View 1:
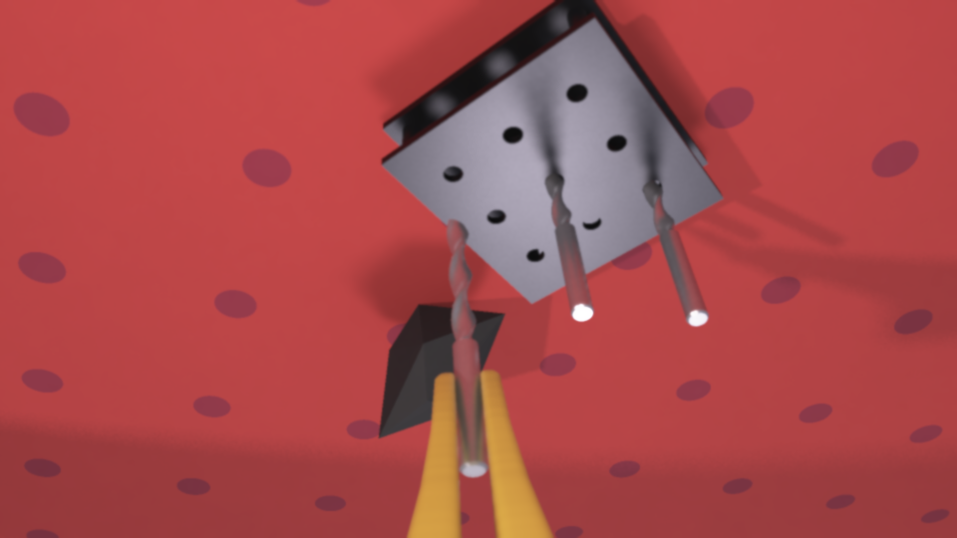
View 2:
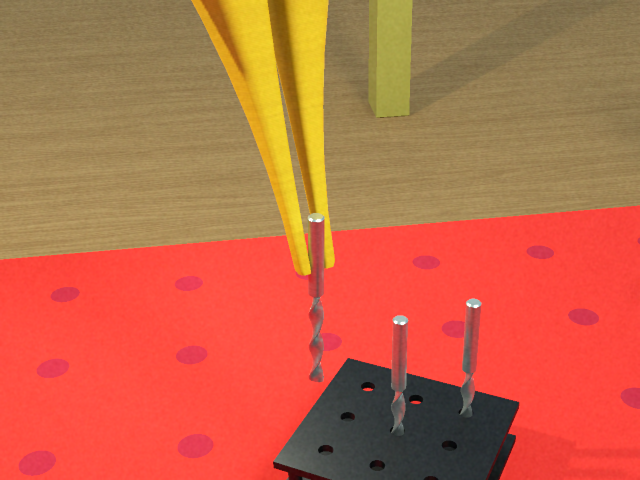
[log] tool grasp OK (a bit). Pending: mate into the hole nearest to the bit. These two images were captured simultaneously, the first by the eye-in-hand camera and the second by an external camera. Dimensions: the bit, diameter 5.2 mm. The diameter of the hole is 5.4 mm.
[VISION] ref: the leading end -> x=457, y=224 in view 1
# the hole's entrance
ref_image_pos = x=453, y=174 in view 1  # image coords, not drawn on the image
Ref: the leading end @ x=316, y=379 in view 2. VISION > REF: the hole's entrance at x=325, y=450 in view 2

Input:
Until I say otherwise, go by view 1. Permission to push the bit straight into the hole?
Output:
Not yet. Swing the bit's back end 2 deg toward the viewer, pivoting on its leading end. Shift the bit 5.7 mm away from the viewer. Then push it straight in.
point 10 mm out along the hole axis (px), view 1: x=454, y=198
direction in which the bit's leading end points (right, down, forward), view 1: [-0.07, -0.73, 0.68]
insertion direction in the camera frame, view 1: [-0.06, -0.70, 0.71]
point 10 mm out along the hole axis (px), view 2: x=325, y=427
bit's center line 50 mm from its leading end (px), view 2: x=316, y=254
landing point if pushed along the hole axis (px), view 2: x=317, y=440
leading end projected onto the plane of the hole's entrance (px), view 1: x=452, y=156
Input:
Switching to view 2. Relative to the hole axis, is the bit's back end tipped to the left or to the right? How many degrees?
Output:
right, 1 deg
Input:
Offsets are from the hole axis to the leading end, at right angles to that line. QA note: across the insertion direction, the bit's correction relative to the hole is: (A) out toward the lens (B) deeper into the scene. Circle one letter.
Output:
A
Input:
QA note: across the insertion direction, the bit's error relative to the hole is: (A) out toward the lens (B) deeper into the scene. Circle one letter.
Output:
B
